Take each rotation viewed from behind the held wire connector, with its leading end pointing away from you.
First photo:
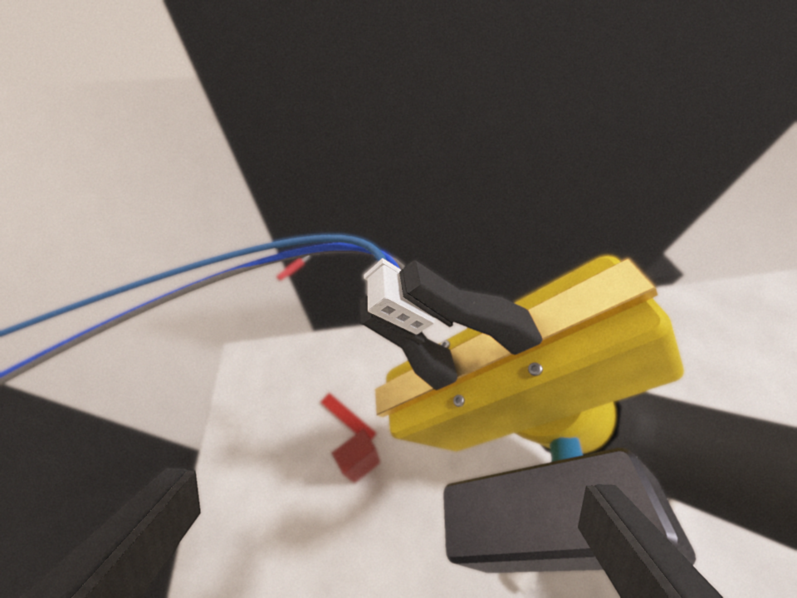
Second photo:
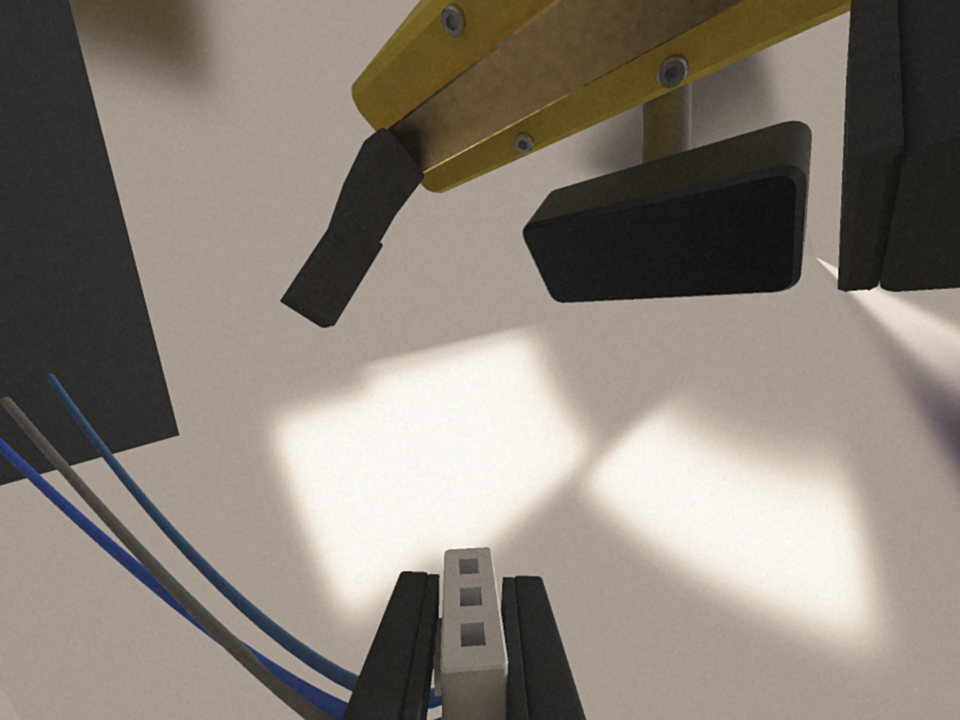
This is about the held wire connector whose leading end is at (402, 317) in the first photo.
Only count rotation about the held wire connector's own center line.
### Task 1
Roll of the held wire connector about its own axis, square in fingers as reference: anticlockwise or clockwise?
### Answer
Clockwise
